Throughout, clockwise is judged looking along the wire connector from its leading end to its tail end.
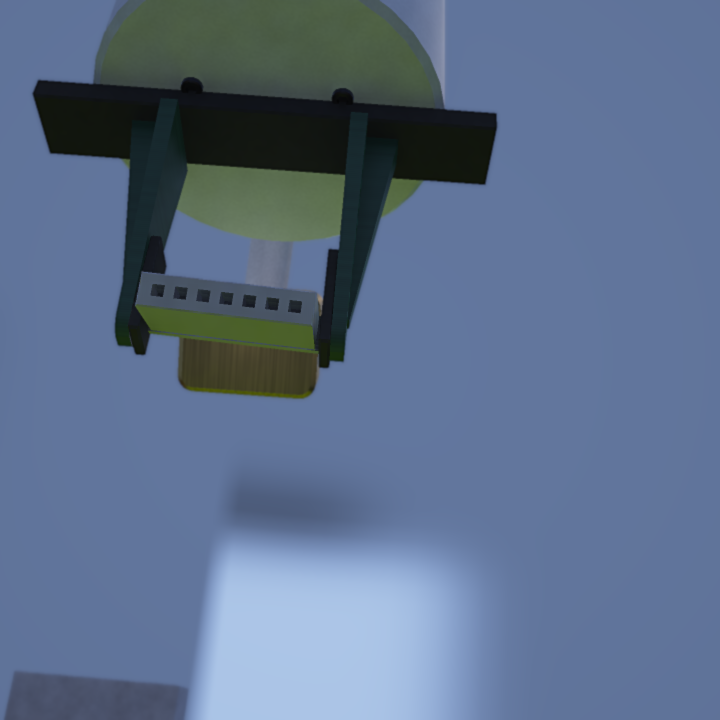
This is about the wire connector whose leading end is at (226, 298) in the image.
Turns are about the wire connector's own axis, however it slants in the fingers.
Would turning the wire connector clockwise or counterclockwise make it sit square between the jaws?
Counterclockwise
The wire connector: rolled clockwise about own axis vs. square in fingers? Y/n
Yes
